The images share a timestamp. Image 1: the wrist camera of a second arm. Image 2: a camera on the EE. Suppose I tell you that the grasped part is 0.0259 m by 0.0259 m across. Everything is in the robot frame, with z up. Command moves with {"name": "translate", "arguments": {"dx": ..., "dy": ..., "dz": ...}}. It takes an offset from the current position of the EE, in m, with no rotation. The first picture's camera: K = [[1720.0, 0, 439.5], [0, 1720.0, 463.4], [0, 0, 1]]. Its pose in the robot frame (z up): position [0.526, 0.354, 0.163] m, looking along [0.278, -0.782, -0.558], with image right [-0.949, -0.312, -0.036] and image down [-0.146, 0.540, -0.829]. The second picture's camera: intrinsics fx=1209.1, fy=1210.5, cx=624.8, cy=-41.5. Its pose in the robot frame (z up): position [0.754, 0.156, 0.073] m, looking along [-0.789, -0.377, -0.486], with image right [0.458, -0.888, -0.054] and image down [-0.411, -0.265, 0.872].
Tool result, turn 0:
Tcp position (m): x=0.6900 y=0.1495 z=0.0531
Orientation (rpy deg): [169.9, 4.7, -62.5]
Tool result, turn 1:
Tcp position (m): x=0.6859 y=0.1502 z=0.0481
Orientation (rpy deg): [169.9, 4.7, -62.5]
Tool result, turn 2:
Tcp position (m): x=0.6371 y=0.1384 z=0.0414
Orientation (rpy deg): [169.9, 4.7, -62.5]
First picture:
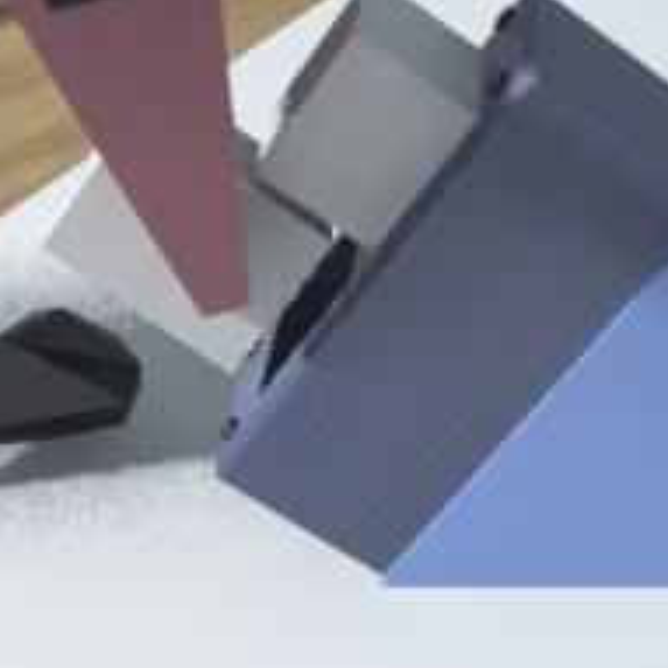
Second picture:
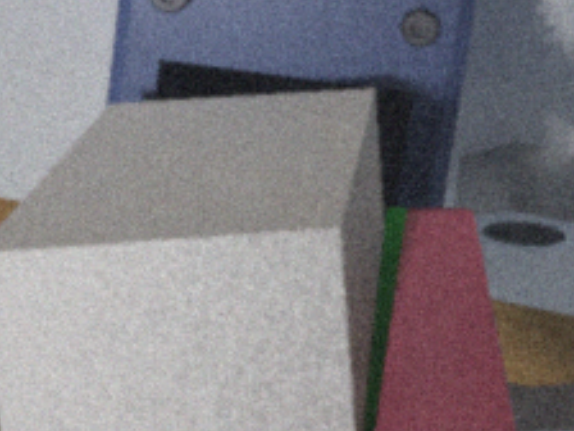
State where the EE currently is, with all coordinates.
x=0.6371 y=0.1384 z=0.0414
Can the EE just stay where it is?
{"name": "translate", "arguments": {"dx": 0.0000, "dy": 0.0000, "dz": 0.0000}}
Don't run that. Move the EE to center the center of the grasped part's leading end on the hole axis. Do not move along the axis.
{"name": "translate", "arguments": {"dx": 0.0004, "dy": -0.0008, "dz": -0.0002}}
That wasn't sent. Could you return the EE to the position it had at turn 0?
{"name": "translate", "arguments": {"dx": 0.0529, "dy": 0.0111, "dz": 0.0117}}
